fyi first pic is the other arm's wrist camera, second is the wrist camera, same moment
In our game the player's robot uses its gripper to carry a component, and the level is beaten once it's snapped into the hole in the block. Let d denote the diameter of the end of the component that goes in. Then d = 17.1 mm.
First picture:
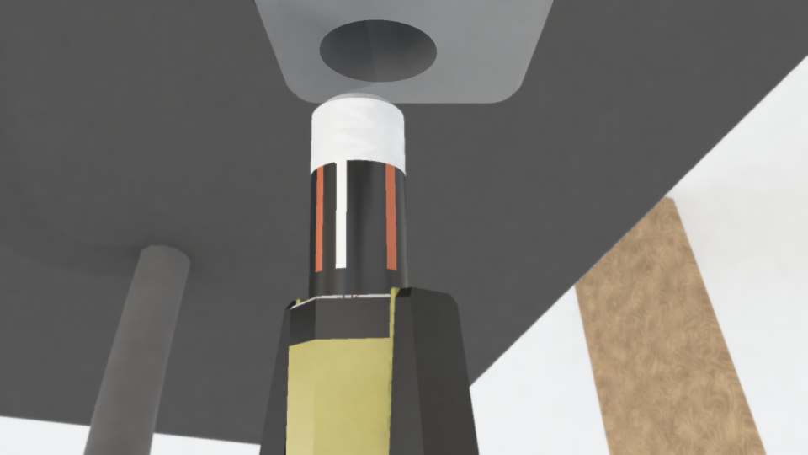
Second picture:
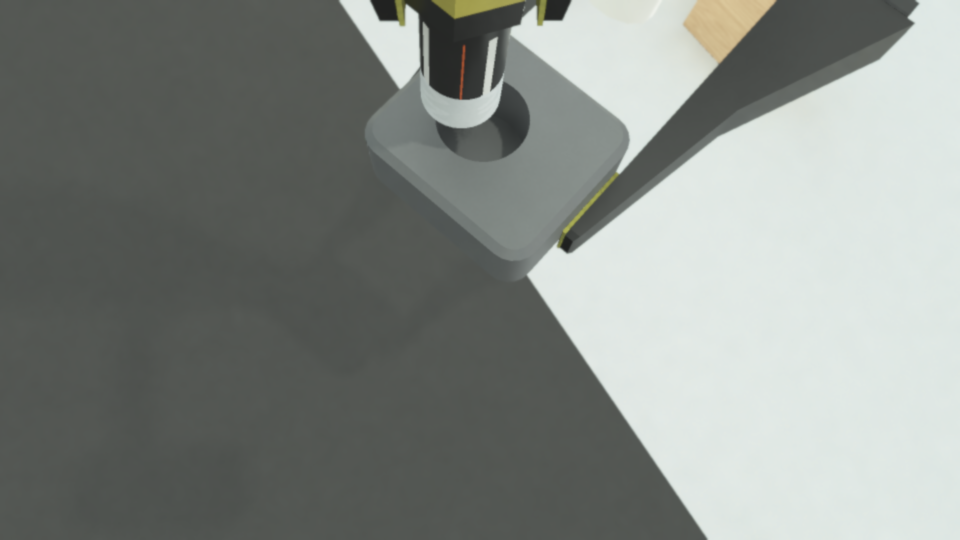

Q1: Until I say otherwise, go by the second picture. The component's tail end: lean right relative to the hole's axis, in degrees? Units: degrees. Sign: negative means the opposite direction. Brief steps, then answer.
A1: Tip at x=460, y=97
30 mm back along its center line: x=465, y=10
If it were straight, that would be at x=460, y=10
The difference has a component of 5.1 px right
At about 5.63 px/mm, that's 5.1 / 5.63 = 0.9 mm
Its tail end leans asin(0.9 / 30) = 2° that way, so its tip points left
So: 2
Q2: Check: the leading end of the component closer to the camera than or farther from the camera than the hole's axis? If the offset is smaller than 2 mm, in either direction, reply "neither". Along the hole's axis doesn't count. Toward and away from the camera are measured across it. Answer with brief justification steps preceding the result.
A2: The second picture: tip at x=460, y=97, hole at x=482, y=118
The first picture: tip at x=358, y=109, hole at x=378, y=53
Let g be the gap along the axis, d the offset away from the second picture's camera, and s the offset to the right in the second picture
s ≈ -5.2 mm
In the second picture it looks 4.2 mm out along the axis: 0.48 g + 0.88 d + 0.03 s = 4.2
In the first picture it looks 10.2 mm out along the axis: 0.86 g - 0.38 d - 0.34 s = 10.2
Solving: g = 9.7 mm, d = -0.3 mm
So: neither
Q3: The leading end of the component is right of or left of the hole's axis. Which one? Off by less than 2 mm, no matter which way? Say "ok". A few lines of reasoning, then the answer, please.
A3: Tip at x=460, y=97, hole at x=482, y=118
Gap along the axis ≈ 9.6 mm
Pushed straight in, it lands at x=460, y=118
Its miss has a component of 22.7 px left
Scale that way ≈ 4.35 px/mm
Offset = 22.7 / 4.35 = 5.2 mm
So: left
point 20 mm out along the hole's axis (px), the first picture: x=377, y=154
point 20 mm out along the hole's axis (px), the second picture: x=486, y=70
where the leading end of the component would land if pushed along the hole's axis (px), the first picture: x=359, y=63
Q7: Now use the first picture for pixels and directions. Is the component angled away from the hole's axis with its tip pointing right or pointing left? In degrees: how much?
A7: left, 1°
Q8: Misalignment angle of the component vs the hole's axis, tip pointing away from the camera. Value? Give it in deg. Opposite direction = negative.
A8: 1
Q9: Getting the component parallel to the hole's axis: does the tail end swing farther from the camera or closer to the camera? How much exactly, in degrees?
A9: farther, 1°
